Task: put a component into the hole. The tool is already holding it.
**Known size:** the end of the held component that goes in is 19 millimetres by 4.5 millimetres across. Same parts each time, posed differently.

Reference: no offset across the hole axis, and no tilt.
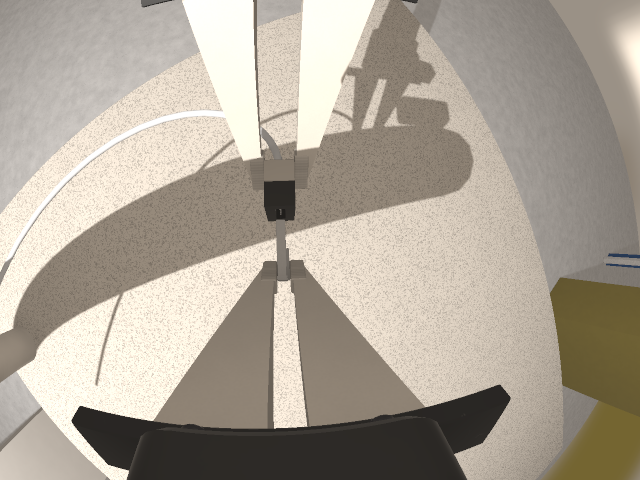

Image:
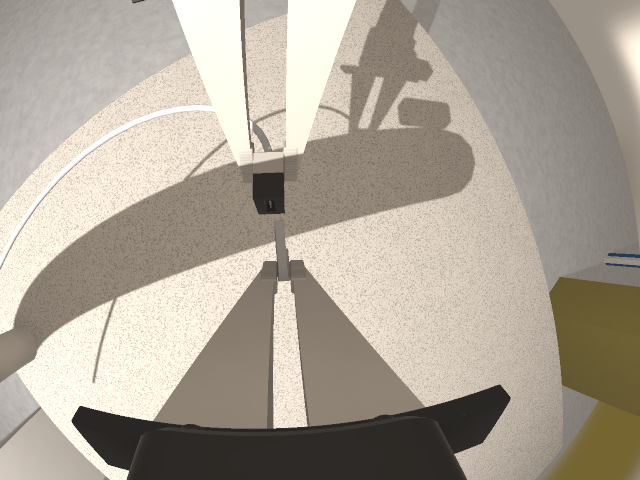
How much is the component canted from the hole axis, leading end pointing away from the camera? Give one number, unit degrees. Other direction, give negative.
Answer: -3
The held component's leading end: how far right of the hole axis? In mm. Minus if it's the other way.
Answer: 4.3
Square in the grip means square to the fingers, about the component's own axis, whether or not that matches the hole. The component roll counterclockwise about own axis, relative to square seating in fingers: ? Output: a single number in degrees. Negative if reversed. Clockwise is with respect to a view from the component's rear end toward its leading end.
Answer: -3

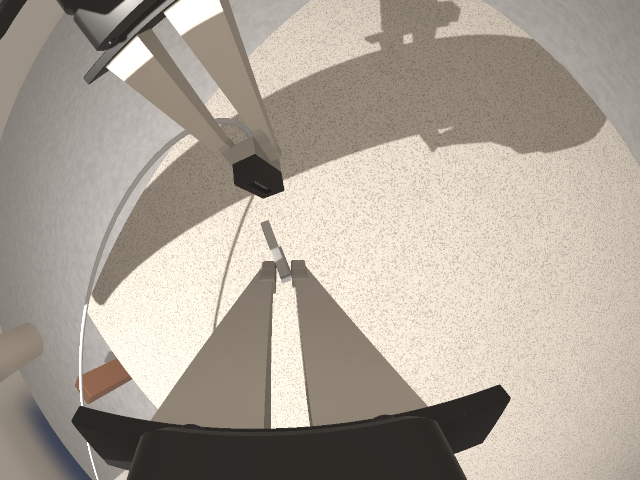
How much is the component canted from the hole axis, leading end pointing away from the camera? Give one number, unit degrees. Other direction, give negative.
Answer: 5
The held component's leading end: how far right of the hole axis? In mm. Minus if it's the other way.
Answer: -0.3
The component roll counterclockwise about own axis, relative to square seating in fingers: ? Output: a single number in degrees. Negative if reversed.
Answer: 1

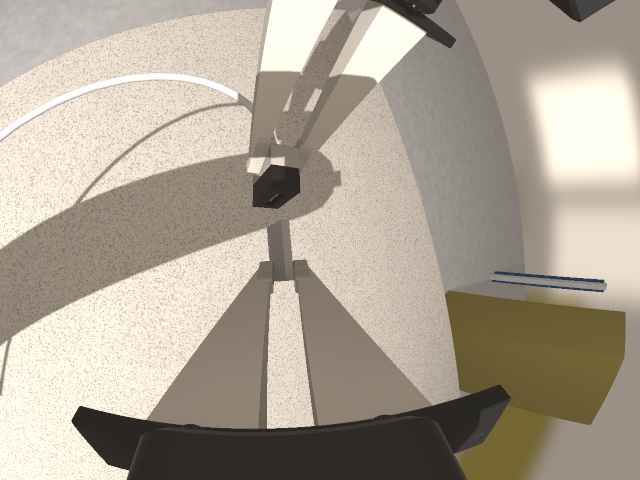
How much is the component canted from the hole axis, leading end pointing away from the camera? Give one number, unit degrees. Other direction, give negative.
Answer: -3
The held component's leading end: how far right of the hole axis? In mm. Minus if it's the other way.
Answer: 1.1
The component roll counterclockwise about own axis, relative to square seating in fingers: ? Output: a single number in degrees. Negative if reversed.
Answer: -26

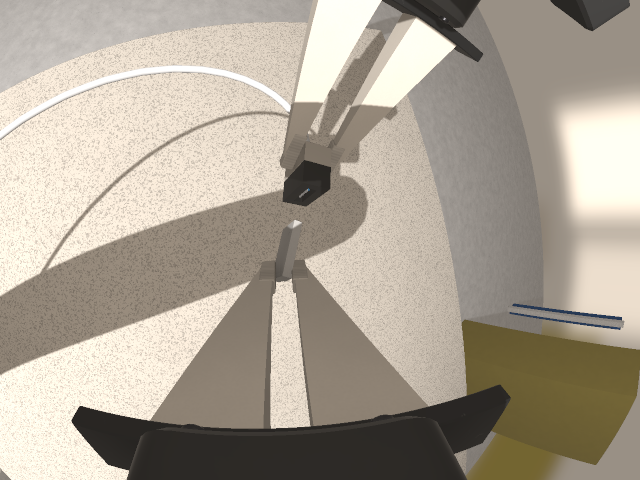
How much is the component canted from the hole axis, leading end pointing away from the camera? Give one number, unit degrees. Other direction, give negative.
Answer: 5
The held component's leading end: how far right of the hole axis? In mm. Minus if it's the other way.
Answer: -5.6
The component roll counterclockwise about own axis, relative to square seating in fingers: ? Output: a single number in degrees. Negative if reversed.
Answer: -20
